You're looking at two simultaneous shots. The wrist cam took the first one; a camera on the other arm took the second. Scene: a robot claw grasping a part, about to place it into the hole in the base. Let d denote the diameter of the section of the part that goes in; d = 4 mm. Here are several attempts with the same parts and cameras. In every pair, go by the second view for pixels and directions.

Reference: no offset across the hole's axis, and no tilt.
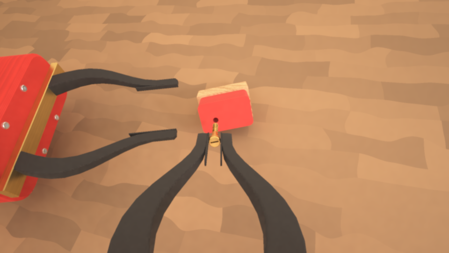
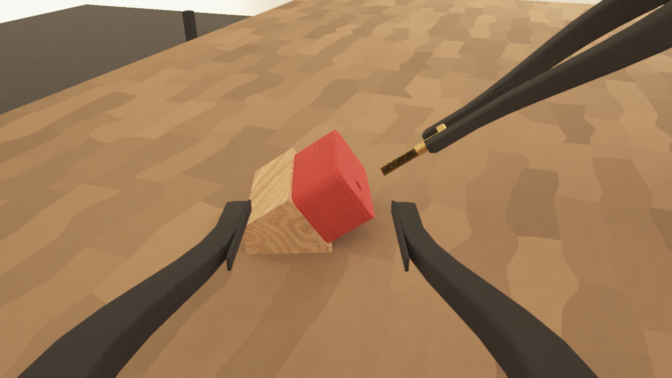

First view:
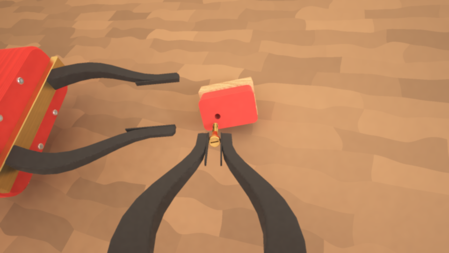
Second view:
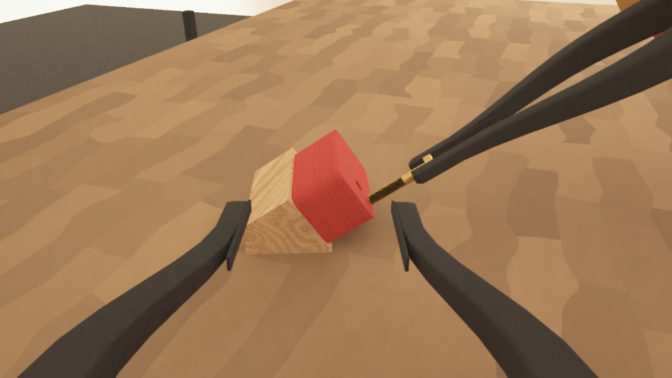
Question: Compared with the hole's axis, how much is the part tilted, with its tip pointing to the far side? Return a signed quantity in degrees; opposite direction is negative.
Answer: -3
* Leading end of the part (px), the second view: (369, 200)
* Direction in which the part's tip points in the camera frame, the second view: [-0.84, 0.50, 0.20]

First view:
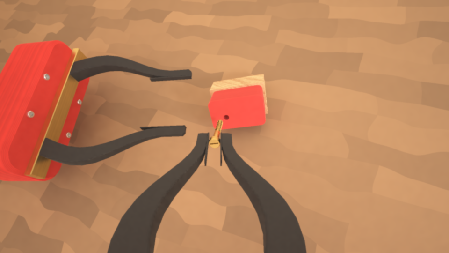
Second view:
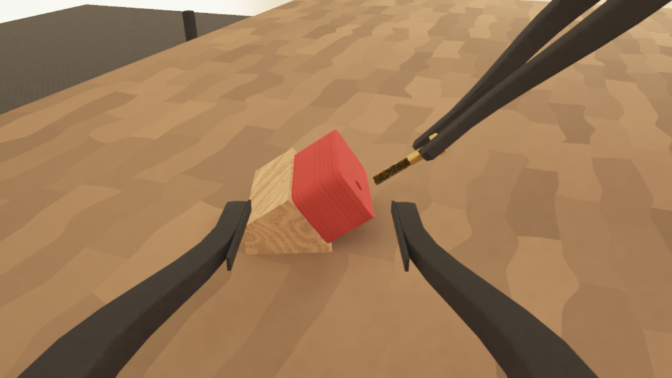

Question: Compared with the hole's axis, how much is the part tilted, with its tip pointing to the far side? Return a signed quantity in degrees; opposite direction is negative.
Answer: -1

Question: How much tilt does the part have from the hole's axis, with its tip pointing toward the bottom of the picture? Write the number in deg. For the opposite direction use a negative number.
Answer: 0
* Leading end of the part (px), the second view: (374, 181)
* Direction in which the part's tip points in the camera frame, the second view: [-0.84, 0.49, 0.23]

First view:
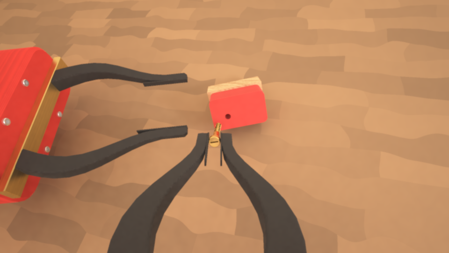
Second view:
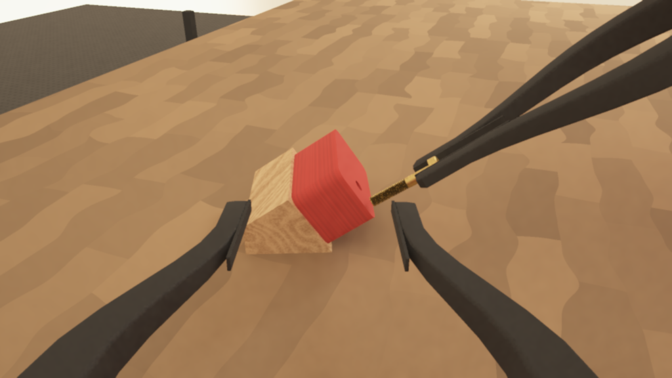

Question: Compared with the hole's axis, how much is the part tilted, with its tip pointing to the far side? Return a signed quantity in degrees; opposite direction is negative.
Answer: +5

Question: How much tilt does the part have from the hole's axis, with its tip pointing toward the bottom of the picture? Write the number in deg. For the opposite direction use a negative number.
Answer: -2
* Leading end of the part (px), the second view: (372, 201)
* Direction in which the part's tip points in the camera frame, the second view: [-0.83, 0.46, 0.32]

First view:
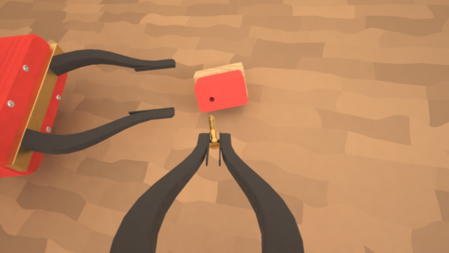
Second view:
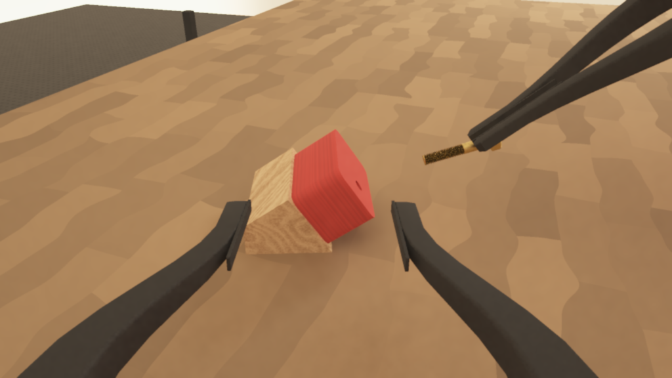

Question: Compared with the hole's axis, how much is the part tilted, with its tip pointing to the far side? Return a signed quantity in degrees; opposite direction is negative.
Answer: -11

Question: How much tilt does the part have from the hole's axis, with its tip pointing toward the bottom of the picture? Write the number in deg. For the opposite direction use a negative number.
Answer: -14
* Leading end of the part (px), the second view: (423, 160)
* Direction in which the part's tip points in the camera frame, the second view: [-0.96, 0.28, 0.05]

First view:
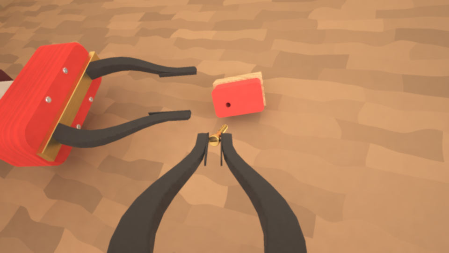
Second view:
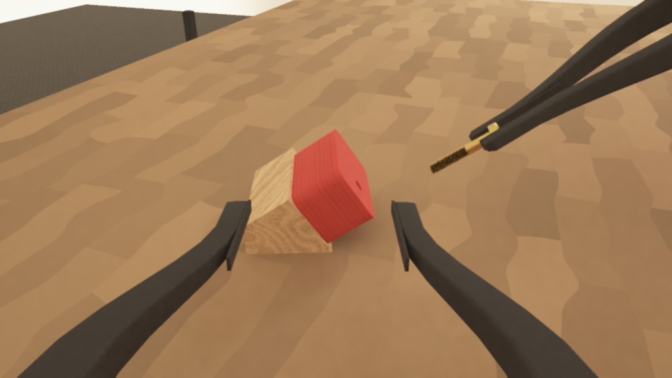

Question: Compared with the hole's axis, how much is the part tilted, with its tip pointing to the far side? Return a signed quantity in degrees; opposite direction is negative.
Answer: +9

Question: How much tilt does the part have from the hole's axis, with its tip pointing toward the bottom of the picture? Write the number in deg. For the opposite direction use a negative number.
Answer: -1
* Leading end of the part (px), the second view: (431, 169)
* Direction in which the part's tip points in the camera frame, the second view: [-0.80, 0.46, 0.39]
